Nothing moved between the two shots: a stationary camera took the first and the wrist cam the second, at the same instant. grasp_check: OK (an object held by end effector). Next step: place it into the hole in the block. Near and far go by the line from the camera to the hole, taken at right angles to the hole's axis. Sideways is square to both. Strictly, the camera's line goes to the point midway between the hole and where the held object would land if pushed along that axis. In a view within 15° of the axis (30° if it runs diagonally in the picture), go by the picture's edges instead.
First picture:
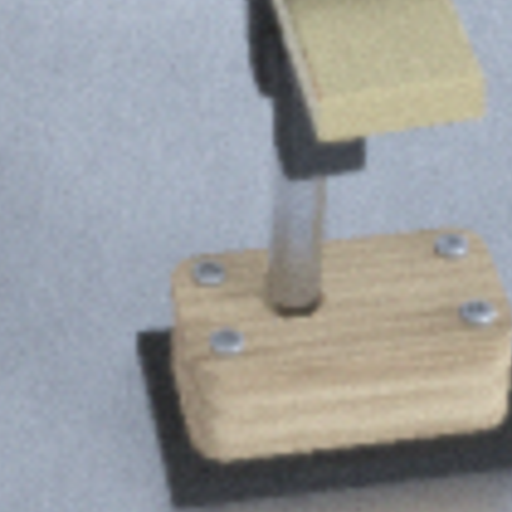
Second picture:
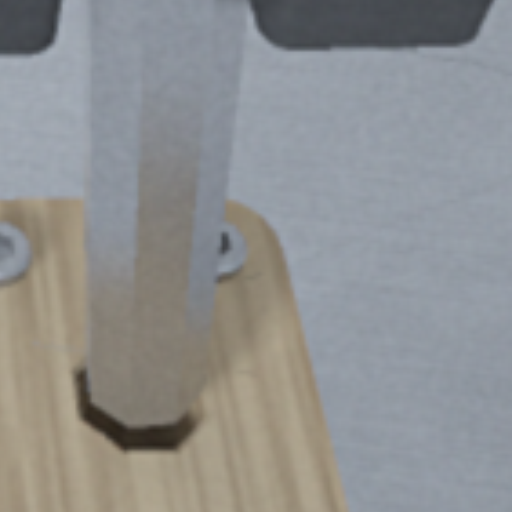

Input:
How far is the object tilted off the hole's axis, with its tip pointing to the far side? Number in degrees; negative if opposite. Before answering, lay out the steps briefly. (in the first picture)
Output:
Tip at (293, 287)
20 mm back along its center line: (298, 193)
If it were straight, that would be at (295, 179)
The difference has a component of 13.2 px to the near side
At about 4.4 px/mm, that's 13.2 / 4.4 = 3.0 mm
Its tail end leans asin(3.0 / 20) = 9° that way, so its tip points to the far side
Answer: 9
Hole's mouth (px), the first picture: (292, 297)
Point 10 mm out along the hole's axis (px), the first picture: (293, 244)
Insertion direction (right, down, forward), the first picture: [0.02, 0.74, 0.68]
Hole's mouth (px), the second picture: (142, 392)
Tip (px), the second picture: (143, 377)
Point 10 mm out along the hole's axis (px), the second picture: (170, 311)
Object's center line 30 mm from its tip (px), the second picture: (159, 70)
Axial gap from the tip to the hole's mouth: 2.0 mm
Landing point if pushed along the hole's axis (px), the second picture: (138, 392)
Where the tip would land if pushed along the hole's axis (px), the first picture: (292, 298)
